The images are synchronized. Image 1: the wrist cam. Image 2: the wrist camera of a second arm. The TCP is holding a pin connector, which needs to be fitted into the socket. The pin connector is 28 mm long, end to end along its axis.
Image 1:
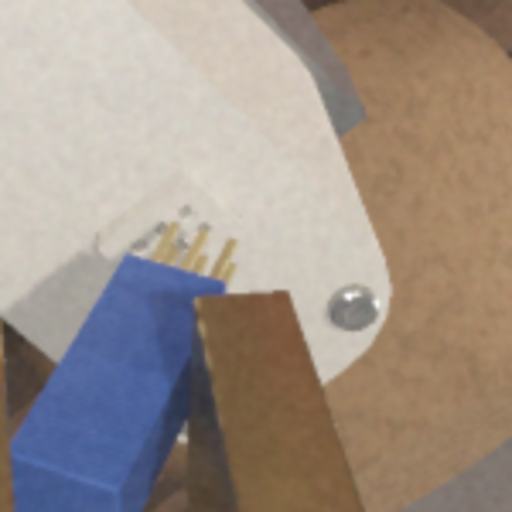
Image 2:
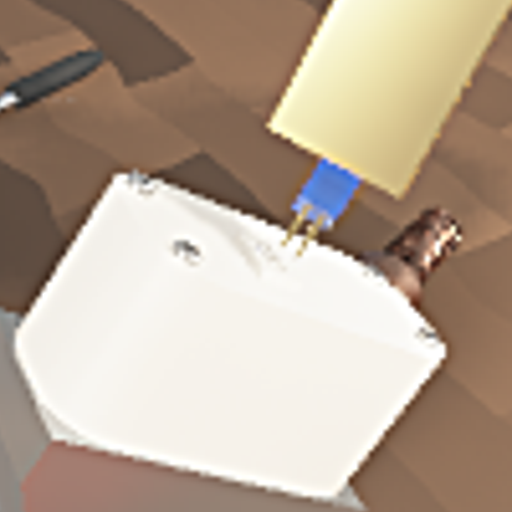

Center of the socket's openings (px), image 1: (171, 239)
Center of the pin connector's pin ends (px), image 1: (204, 245)
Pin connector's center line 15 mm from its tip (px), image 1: (135, 369)
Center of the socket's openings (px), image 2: (270, 256)
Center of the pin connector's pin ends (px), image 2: (291, 249)
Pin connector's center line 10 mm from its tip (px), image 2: (326, 191)
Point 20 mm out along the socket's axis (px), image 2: (348, 145)
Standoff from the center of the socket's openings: 3.4 mm
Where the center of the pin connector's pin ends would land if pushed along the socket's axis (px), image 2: (278, 267)
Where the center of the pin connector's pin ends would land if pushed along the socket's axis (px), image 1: (197, 219)
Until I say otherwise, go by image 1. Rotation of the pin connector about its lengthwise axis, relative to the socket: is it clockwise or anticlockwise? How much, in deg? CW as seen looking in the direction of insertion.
40.1 degrees clockwise
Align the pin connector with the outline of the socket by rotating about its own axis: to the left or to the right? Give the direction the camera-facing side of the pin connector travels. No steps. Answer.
Left
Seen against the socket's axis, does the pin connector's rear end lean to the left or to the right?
Left
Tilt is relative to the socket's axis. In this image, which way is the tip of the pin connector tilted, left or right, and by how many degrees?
Right, 29.4 degrees
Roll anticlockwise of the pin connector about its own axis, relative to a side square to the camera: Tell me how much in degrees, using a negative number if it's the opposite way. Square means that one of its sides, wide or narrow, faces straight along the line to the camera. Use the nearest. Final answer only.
+21.1
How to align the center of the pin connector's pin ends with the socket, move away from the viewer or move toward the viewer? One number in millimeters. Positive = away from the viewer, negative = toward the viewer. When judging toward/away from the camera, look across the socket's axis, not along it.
+1.3
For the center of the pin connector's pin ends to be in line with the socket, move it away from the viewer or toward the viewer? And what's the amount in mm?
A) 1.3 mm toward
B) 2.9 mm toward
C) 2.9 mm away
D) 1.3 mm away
D
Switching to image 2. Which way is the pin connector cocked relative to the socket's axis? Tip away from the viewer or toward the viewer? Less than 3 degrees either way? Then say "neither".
Toward
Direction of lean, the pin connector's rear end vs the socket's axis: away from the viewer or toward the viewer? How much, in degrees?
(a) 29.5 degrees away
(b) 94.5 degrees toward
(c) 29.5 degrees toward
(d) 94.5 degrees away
a
